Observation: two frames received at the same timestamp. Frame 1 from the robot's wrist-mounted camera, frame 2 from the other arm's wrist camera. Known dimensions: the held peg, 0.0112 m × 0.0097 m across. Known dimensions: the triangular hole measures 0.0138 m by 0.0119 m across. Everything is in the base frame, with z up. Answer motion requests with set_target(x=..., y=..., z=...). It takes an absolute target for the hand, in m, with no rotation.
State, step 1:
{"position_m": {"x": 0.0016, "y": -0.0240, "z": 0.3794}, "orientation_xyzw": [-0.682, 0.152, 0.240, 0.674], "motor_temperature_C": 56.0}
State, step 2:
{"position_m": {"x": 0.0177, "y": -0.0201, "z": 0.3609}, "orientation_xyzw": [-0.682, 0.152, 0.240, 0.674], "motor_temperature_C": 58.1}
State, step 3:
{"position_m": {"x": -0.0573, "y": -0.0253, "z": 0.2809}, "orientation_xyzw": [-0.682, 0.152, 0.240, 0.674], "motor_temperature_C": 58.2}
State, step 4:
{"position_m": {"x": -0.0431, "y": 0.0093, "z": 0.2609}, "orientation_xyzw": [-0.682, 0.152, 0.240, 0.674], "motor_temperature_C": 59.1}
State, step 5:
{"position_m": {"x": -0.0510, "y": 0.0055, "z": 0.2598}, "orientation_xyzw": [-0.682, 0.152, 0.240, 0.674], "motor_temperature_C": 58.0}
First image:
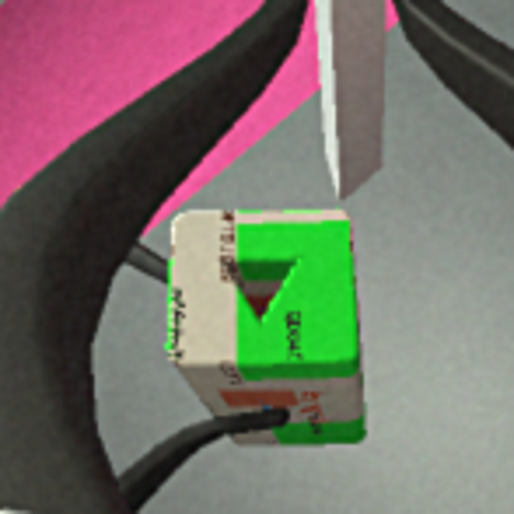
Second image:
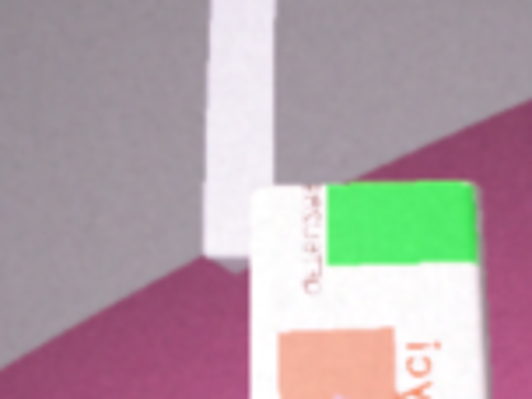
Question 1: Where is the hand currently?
{"x": -0.0510, "y": 0.0055, "z": 0.2598}
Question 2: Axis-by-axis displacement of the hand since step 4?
{"x": -0.0079, "y": -0.0038, "z": -0.0011}
